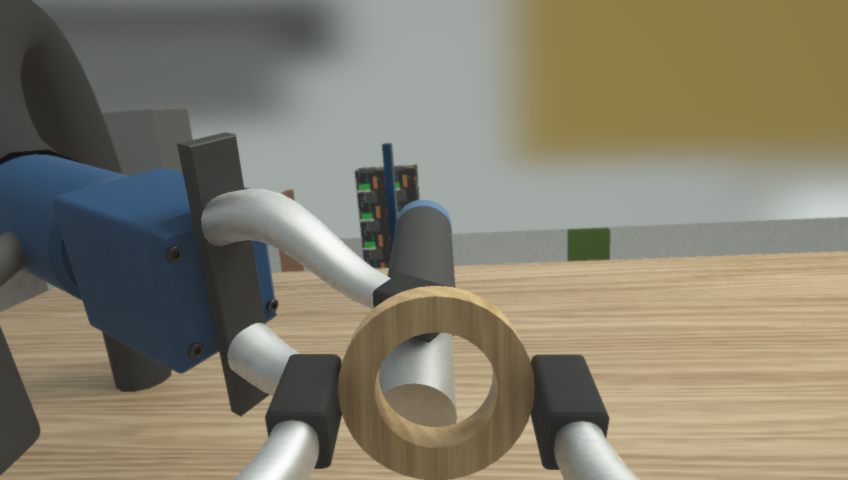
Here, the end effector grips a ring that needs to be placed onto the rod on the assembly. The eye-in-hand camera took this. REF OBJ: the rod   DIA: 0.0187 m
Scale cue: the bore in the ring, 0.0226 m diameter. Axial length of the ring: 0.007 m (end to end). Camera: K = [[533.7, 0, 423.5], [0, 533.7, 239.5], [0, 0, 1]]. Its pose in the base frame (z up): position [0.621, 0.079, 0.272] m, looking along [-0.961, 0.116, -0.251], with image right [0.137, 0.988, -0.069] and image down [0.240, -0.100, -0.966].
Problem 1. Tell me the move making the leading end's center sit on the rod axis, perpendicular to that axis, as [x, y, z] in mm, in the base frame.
[-3.6, -5.1, -16.2]
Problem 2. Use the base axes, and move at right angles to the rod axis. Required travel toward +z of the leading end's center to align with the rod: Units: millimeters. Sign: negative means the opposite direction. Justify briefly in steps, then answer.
Move to the right ≈ -4.1 mm, along [0.15, 0.98, -0.09]
Move further from the camera ≈ 16.9 mm, along [-0.18, -0.06, -0.98]
z: -4.1 × -0.09 + 16.9 × -0.98 = -16.2 mm
Answer: -16.2
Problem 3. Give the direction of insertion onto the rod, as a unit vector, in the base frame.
[-0.97, 0.16, 0.16]
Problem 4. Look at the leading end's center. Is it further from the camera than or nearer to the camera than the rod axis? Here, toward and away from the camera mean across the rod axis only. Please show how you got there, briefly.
Leading end at x=435, y=374, rod at x=414, y=417
Gap along the axis ≈ 6.2 mm
Pushed straight on, it lands at x=435, y=355
Its miss has a component of 62.9 px nearer to the camera
Scale that way ≈ 3.73 px/mm
Offset = 62.9 / 3.73 = 16.9 mm
Answer: Nearer
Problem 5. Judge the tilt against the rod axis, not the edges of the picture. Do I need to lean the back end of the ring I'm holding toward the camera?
No.
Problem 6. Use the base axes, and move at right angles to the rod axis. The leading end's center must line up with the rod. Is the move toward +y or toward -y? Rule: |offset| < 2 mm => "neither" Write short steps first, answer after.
Move to the right ≈ -4.1 mm, along [0.15, 0.98, -0.09]
Move further from the camera ≈ 16.9 mm, along [-0.18, -0.06, -0.98]
y: -4.1 × 0.98 + 16.9 × -0.06 = -5.0 mm
Answer: -y
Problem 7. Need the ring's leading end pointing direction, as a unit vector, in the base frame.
[-0.99, 0.13, -0.08]
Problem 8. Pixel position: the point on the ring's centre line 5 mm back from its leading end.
x=435, y=385
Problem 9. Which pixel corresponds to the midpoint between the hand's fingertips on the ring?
x=435, y=379
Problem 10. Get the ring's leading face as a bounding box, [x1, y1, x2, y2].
[344, 286, 526, 457]
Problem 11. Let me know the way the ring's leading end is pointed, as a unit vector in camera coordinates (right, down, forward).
[0.00, -0.17, 0.99]
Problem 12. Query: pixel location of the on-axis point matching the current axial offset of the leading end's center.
x=413, y=438
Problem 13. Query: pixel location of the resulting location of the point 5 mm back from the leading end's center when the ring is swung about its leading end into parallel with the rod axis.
x=435, y=391
